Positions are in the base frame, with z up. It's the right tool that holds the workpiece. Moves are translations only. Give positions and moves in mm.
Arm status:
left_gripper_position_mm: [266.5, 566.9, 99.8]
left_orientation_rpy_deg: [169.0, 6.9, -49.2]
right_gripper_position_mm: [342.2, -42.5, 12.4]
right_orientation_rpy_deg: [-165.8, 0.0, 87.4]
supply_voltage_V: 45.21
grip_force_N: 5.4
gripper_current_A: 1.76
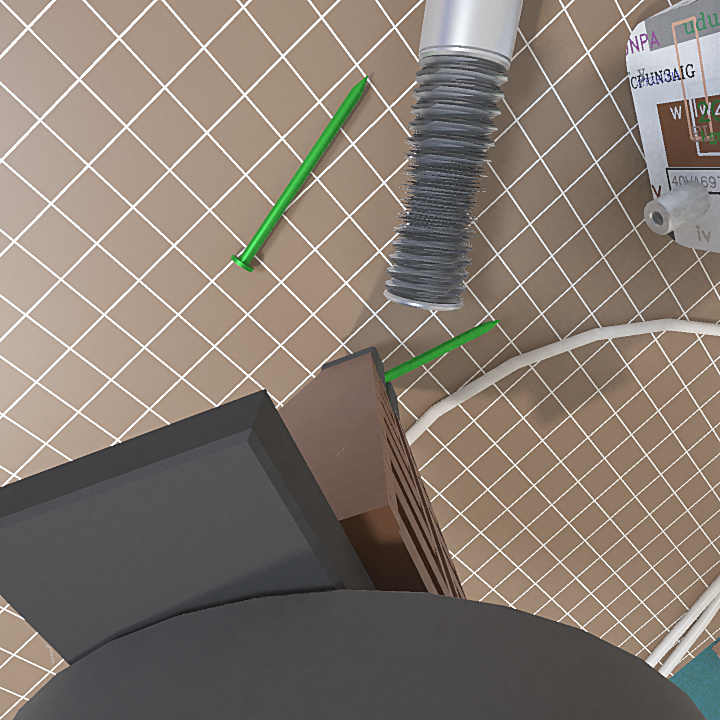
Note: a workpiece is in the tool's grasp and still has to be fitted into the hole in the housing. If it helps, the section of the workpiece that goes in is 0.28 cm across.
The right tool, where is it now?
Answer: [342.2, -42.5, 12.4]
